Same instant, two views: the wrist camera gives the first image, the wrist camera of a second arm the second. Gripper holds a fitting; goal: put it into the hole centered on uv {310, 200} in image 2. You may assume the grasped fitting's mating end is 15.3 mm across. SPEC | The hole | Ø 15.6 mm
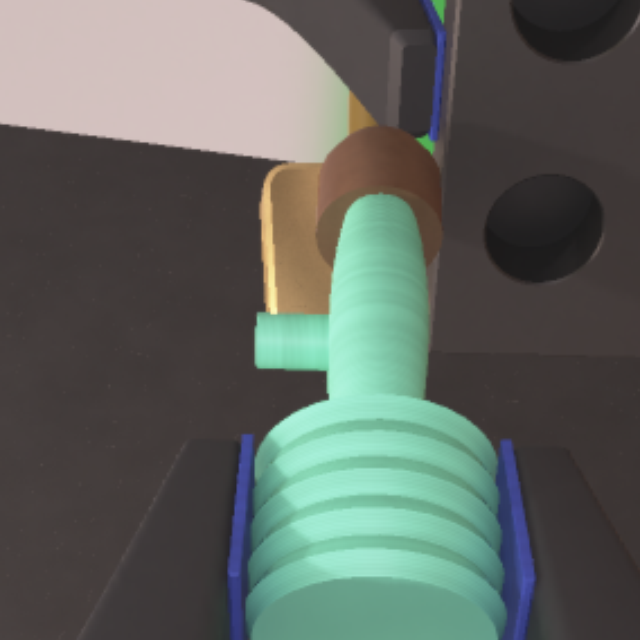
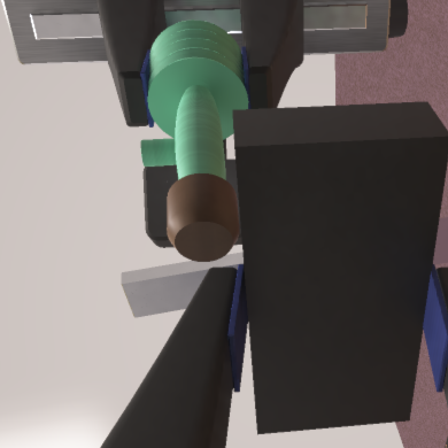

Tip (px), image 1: [379, 166]
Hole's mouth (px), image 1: [544, 231]
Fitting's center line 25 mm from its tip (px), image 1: [378, 308]
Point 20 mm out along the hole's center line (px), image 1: [563, 312]
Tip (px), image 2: [204, 242]
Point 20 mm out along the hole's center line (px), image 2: [300, 157]
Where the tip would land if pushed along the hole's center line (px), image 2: [203, 246]
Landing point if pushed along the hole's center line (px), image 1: [379, 160]
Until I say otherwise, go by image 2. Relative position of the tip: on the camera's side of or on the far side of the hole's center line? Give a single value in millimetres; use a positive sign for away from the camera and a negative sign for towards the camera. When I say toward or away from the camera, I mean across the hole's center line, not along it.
8.6
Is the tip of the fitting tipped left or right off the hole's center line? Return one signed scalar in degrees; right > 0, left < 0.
1
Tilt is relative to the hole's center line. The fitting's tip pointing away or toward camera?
away
